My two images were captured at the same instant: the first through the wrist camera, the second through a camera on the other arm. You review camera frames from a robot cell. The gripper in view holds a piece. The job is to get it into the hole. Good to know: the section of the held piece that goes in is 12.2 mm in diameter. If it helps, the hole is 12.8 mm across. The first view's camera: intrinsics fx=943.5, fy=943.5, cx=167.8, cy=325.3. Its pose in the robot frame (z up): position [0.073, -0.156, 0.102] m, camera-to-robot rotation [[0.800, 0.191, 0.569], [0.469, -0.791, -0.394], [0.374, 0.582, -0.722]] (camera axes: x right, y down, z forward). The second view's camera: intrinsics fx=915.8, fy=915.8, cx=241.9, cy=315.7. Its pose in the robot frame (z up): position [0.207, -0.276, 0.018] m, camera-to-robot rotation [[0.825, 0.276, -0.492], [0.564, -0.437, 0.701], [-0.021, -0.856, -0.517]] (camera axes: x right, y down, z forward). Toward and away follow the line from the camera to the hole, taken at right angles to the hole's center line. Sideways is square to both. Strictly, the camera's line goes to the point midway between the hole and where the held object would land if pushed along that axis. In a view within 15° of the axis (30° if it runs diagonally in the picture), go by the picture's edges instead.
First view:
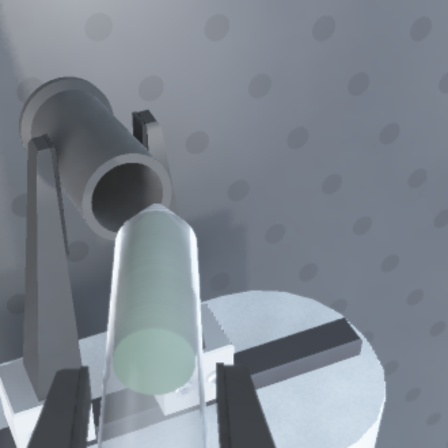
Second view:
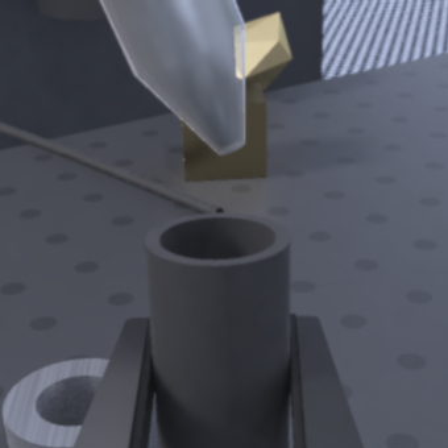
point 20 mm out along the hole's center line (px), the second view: (211, 48)
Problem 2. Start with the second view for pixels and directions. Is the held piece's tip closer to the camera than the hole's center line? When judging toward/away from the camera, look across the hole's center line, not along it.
no
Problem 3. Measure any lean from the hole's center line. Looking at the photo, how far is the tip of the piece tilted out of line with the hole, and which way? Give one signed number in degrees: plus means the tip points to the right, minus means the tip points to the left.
22°
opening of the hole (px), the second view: (217, 237)
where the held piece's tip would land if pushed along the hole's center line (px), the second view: (233, 232)
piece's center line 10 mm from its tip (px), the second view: (193, 59)
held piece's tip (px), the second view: (231, 148)
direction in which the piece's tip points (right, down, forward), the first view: [0.00, -0.57, 0.82]
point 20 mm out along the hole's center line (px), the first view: (172, 252)
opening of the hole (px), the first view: (127, 198)
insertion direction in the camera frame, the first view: [-0.37, -0.51, 0.78]
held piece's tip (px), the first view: (156, 212)
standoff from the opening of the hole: 9.5 mm
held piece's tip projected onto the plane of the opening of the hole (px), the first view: (136, 188)
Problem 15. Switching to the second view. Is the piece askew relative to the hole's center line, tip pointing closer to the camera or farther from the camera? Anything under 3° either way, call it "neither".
neither
